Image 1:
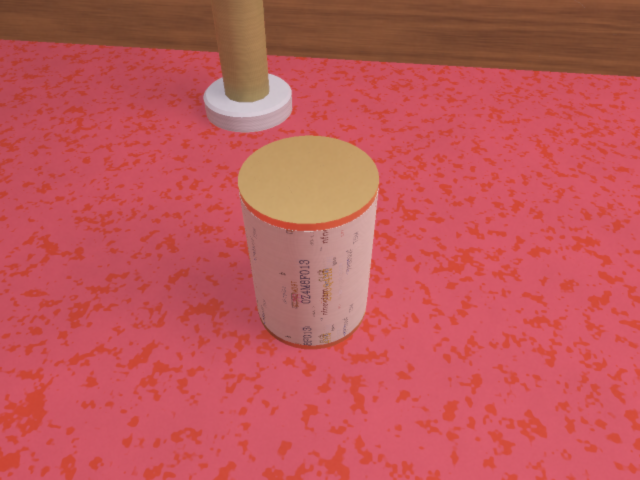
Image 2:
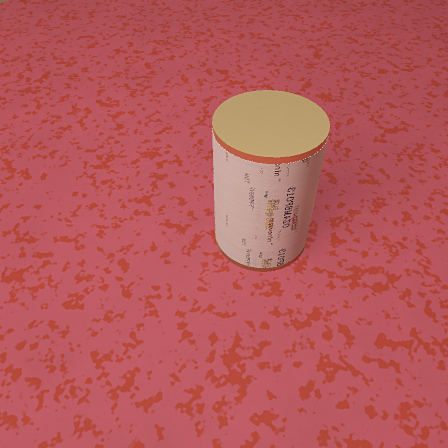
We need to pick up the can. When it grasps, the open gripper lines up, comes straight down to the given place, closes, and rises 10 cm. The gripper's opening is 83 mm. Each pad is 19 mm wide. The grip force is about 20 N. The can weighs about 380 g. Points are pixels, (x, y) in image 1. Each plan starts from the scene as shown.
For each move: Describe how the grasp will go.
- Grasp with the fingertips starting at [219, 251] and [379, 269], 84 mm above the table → It slips out as the fingers close.
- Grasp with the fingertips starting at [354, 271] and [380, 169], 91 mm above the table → It slips out as the fingers close.
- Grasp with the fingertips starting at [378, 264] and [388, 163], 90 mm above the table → It slips out as the fingers close.
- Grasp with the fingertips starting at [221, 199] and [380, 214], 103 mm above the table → It's held firmly, and lifts cleanly.
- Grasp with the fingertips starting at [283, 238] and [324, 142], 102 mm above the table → It's held firmly, and lifts cleanly.
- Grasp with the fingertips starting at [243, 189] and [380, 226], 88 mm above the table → It's held firmly, and lifts cleanly.
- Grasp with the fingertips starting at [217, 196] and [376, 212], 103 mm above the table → It's held firmly, and lifts cleanly.
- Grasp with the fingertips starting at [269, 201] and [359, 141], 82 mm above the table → A finger hits the can on the way in.
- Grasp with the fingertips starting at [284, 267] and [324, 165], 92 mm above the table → A finger hits the can on the way in.
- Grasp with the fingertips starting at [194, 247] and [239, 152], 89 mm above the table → The fingers miss it, and close on air.
